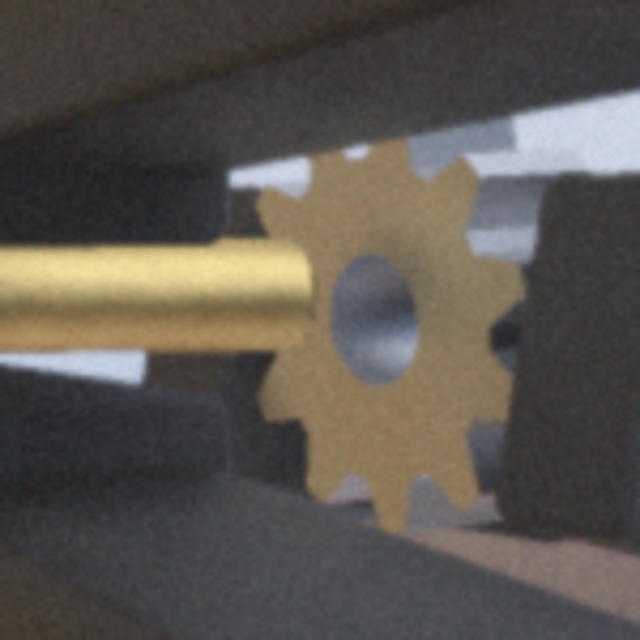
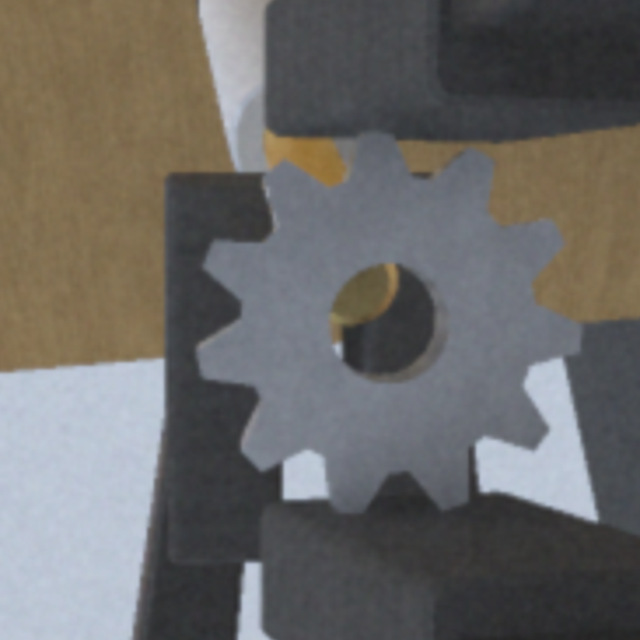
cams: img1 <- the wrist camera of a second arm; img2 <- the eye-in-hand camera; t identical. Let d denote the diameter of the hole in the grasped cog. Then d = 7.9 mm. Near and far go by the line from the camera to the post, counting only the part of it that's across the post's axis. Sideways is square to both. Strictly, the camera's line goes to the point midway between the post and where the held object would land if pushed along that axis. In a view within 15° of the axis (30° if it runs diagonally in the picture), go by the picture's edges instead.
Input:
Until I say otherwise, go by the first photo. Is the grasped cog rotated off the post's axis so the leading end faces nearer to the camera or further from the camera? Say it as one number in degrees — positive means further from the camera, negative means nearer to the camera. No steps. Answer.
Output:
-15
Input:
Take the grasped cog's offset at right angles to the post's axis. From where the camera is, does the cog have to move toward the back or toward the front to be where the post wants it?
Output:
back
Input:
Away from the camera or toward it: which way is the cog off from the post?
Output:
toward
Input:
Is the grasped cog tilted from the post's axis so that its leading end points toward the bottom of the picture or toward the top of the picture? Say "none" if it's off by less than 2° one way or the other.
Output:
down
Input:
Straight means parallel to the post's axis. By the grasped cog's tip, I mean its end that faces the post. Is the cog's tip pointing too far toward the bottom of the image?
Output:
Yes
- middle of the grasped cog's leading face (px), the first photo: (372, 320)
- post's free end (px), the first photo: (299, 294)
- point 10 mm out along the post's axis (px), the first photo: (454, 293)
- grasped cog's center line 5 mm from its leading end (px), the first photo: (438, 313)
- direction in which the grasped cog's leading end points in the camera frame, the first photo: [-0.90, 0.05, -0.43]
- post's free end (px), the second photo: (353, 283)
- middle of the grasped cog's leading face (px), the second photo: (380, 318)
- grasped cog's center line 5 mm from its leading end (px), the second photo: (385, 321)
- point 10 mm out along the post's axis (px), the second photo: (369, 324)
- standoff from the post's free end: 4.0 mm
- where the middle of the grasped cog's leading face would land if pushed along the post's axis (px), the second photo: (372, 302)
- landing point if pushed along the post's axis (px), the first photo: (309, 320)
